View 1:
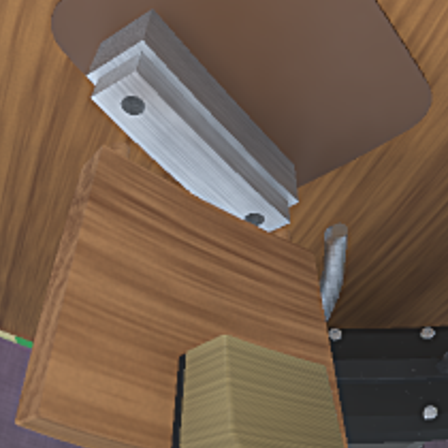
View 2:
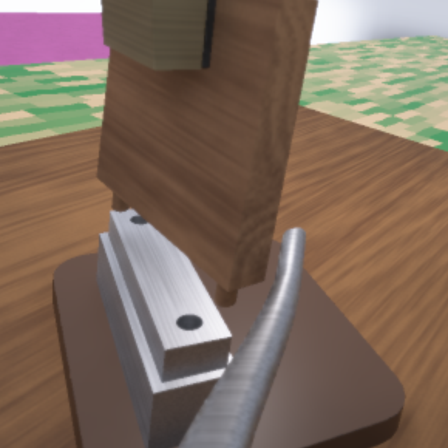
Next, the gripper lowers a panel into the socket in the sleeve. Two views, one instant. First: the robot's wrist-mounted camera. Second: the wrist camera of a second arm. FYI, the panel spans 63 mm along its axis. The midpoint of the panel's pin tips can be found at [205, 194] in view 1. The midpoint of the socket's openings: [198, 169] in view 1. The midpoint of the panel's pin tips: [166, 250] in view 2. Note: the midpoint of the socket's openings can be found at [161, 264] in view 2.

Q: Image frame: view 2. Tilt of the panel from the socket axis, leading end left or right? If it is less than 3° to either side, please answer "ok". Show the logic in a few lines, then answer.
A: Leading end at [166, 250]
30 mm back along its center line: [184, 126]
If it were straight, that would be at [179, 126]
The difference has a component of 5.7 px right
At about 4.85 px/mm, that's 5.7 / 4.85 = 1.2 mm
Its tail end leans asin(1.2 / 30) = 2° that way, so its leading end points left
Answer: ok
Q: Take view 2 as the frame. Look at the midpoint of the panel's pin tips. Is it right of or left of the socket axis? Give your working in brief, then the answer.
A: Leading end at [166, 250], socket at [161, 264]
Gap along the axis ≈ 5.5 mm
Pushed straight in, it lands at [164, 272]
Its miss has a component of 3.7 px right
Scale that way ≈ 4.48 px/mm
Offset = 3.7 / 4.48 = 0.8 mm
Answer: Right
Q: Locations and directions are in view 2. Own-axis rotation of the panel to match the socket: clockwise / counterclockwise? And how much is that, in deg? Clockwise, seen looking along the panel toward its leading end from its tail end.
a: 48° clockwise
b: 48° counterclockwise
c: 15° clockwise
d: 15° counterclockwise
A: c
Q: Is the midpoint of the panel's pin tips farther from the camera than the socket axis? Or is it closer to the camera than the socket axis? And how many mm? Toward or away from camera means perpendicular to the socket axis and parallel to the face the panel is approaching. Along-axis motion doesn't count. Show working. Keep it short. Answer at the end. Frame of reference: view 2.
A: View 2: leading end at [166, 250], socket at [161, 264]
View 1: leading end at [205, 194], socket at [198, 169]
Let g be the gap along the axis, d the offset away from view 2's camera, and s the offset to the right in view 2
s ≈ 0.8 mm
In view 2 it looks 2.9 mm out along the axis: 0.86 g + 0.52 d = 2.9
In view 1 it looks 5.8 mm out along the axis: 0.71 g - 0.64 d - 0.3 s = 5.8
Solving: g = 5.4 mm, d = -3.4 mm
Answer: 3.4 mm closer
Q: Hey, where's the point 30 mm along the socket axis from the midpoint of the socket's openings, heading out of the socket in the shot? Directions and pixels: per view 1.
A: [189, 274]
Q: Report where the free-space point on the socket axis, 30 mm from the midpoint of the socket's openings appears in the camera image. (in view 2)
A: [173, 144]
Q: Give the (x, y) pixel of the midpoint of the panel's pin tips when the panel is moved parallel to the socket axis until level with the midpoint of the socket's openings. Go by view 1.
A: [206, 178]
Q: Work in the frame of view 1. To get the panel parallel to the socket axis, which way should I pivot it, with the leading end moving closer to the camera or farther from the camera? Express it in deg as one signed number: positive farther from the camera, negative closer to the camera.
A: -1
